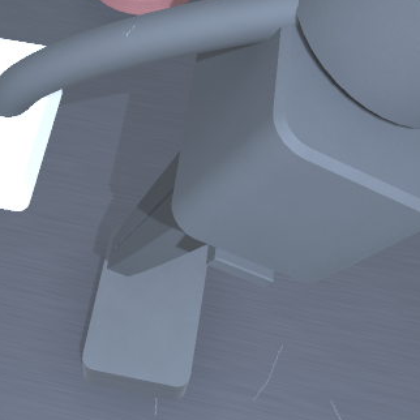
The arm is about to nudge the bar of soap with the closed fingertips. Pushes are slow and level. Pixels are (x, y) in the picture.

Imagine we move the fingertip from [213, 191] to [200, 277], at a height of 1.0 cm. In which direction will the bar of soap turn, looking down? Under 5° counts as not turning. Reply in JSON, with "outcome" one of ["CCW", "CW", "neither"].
{"outcome": "CW"}
